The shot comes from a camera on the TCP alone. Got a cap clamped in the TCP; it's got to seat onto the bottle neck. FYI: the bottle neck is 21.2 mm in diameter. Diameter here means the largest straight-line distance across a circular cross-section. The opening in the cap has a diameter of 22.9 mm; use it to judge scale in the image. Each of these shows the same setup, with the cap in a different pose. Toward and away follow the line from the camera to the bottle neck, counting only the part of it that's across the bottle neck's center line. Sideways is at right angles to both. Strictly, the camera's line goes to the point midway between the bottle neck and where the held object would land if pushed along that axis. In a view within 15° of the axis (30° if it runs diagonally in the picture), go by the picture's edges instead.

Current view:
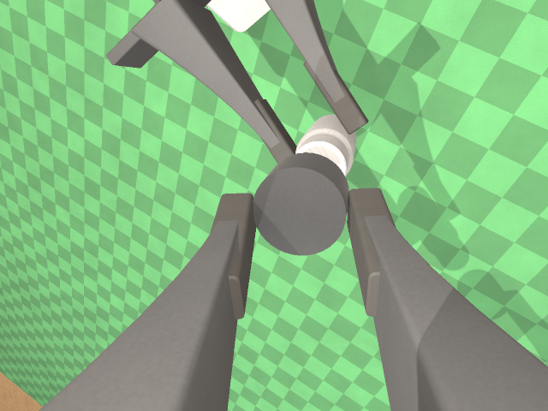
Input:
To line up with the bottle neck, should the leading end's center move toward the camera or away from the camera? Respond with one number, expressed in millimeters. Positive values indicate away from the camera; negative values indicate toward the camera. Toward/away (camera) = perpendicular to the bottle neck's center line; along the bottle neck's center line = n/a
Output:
-0.1
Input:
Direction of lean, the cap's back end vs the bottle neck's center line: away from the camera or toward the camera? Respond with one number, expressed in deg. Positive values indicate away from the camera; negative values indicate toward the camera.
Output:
0
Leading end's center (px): (307, 193)
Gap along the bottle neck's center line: 29.1 mm

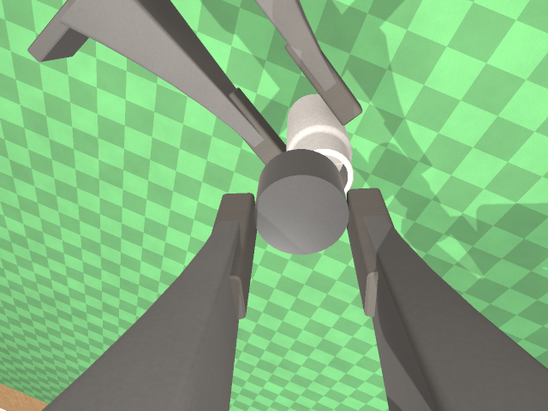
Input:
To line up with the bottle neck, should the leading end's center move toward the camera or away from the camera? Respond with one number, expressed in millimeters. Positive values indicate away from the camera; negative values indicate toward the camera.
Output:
2.7
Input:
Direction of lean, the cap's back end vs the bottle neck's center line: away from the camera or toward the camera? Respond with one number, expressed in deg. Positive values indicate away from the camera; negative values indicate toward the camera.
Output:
0
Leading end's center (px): (300, 187)
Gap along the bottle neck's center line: 9.8 mm

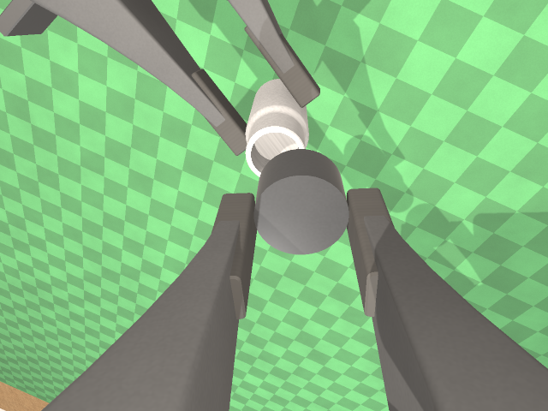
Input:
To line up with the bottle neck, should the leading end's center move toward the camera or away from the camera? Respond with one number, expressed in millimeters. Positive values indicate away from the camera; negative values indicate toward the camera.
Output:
-2.7
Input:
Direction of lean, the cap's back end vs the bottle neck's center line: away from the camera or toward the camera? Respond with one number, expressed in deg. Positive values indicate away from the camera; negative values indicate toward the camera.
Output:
0
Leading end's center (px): (300, 187)
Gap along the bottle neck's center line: 17.8 mm

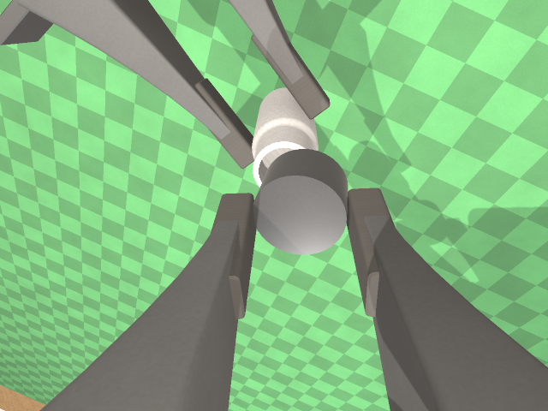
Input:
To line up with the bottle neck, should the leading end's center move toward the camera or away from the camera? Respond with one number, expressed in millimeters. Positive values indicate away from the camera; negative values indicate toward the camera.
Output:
-1.1
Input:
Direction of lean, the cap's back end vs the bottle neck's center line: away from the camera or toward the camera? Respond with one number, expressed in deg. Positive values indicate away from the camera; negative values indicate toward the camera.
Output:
0
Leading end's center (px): (305, 187)
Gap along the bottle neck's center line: 8.8 mm

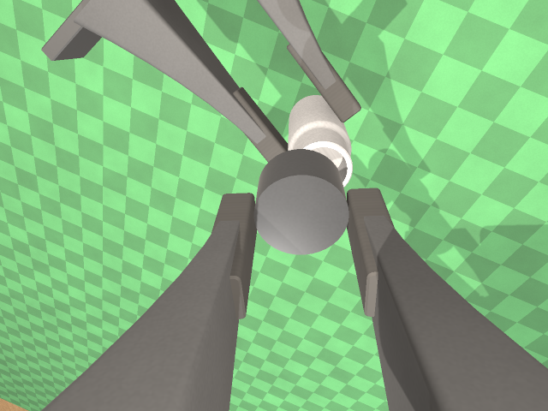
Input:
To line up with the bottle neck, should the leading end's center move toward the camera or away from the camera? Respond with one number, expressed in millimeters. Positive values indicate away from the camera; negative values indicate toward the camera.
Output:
2.1
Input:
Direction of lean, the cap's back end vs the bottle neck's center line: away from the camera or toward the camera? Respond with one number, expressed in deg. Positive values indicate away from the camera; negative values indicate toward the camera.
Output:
2
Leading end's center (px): (300, 187)
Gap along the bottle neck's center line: 15.8 mm

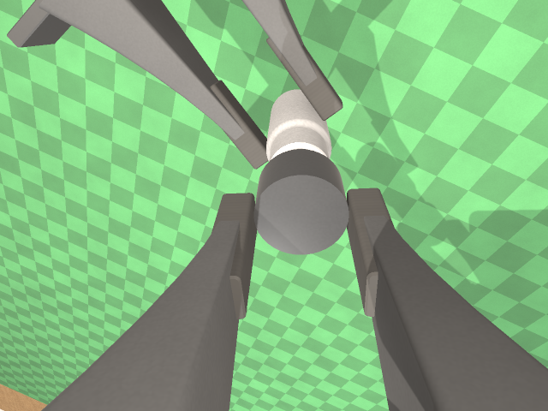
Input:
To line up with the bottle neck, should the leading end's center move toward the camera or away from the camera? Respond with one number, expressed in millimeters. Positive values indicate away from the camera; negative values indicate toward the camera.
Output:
0.0
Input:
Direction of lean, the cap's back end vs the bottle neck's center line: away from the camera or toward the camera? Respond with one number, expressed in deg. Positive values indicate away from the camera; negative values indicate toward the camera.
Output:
0
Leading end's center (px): (300, 187)
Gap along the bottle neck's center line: 10.9 mm

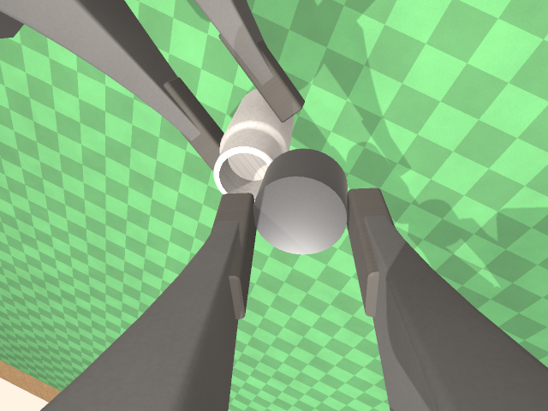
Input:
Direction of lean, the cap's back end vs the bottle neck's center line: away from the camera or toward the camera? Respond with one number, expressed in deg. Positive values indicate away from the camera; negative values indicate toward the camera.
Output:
2
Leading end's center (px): (305, 186)
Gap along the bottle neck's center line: 1.1 mm
